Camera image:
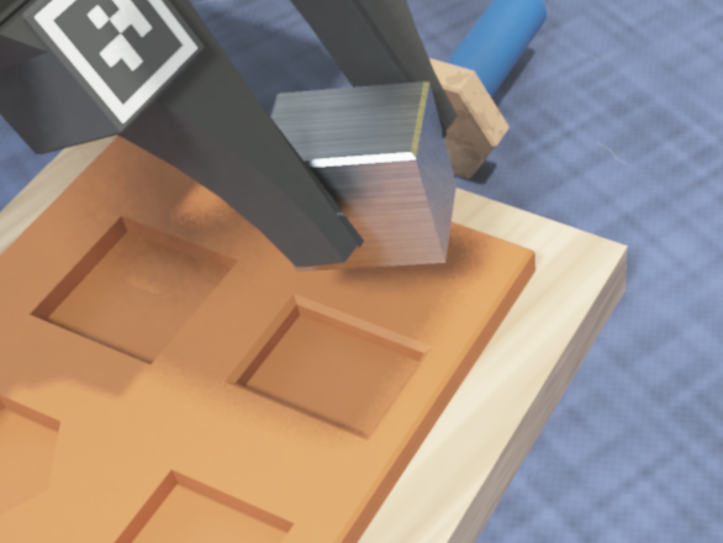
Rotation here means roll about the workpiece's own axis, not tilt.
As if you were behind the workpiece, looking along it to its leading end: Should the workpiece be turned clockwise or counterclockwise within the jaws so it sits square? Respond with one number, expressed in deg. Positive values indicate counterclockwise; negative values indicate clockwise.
-23

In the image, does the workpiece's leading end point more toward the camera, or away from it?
Away

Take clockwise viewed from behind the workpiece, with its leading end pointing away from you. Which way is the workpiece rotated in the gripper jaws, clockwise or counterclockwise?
Counterclockwise

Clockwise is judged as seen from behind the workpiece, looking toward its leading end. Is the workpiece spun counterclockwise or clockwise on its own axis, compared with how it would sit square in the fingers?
Counterclockwise
